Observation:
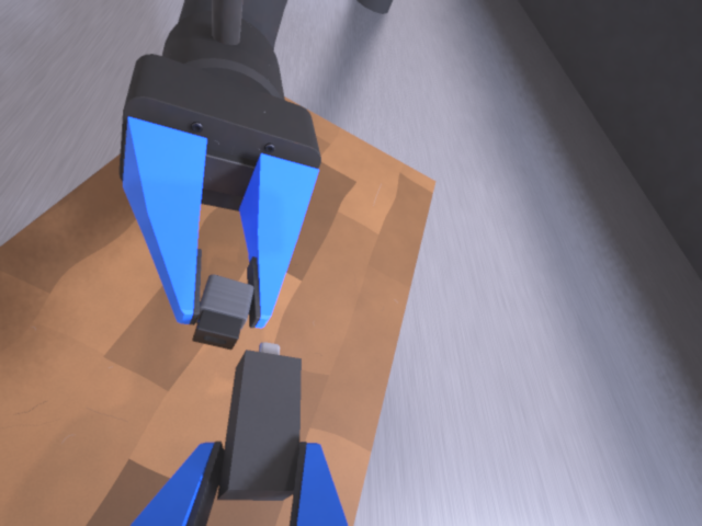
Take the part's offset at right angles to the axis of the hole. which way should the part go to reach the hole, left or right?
left
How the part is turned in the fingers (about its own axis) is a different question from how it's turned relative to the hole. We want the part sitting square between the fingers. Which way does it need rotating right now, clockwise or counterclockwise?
It needs rotating counterclockwise, by 26°.
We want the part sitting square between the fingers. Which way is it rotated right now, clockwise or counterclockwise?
Right now it's rotated clockwise, by 26°.
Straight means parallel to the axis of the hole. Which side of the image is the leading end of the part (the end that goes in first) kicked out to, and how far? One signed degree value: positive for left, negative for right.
4°
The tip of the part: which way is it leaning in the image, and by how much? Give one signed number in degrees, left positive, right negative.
4°
